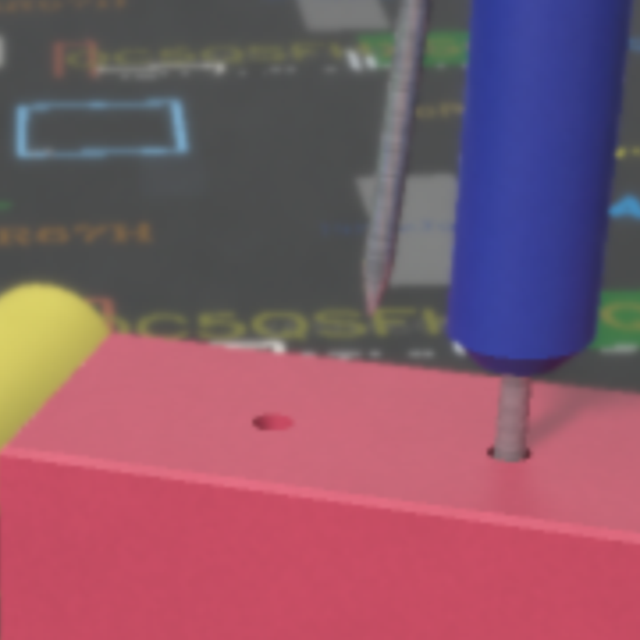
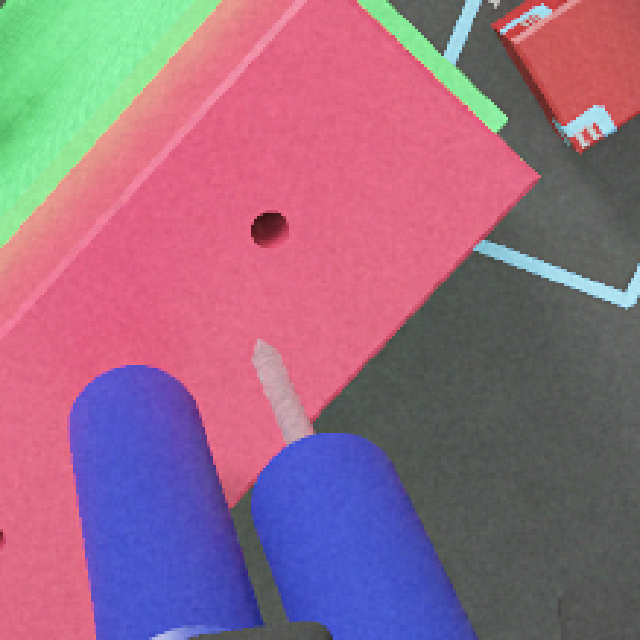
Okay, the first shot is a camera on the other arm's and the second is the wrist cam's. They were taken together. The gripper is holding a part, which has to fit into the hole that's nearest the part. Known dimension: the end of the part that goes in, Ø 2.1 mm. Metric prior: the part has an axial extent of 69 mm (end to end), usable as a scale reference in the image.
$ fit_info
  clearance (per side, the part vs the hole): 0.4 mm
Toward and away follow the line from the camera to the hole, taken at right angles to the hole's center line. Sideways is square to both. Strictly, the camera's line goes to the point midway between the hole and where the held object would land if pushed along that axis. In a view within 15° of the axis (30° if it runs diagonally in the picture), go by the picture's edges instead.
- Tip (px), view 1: (371, 314)
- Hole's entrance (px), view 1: (272, 422)
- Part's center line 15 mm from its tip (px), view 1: (403, 91)
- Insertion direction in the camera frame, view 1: [0.05, 0.85, 0.52]
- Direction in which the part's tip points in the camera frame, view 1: [-0.04, 0.89, 0.45]
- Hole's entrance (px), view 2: (270, 230)
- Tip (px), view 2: (259, 340)
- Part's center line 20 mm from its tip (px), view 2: (313, 469)
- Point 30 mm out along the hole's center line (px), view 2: (335, 358)
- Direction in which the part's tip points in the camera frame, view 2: [-0.26, -0.49, 0.83]
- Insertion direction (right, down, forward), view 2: [-0.22, -0.39, 0.89]
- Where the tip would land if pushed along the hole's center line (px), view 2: (246, 309)
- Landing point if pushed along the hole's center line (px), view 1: (364, 417)
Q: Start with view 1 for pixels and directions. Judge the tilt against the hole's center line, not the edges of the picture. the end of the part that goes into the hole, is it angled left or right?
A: left
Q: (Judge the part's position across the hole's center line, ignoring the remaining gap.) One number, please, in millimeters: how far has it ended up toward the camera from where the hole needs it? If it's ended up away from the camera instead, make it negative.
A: -1.3 mm
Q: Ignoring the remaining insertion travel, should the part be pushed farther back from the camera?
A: No.
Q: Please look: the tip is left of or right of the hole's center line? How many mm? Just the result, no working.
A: 6.3 mm right
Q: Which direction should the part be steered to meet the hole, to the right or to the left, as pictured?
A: It should be steered to the left.
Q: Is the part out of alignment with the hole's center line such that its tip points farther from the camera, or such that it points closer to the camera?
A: Closer
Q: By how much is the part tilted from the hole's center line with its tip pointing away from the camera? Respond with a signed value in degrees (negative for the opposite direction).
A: -6
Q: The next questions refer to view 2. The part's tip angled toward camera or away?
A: toward
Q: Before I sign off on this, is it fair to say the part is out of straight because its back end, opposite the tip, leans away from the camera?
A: Yes
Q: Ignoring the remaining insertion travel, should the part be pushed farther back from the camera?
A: No.
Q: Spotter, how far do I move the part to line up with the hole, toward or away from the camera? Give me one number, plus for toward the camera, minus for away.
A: +4.9 mm
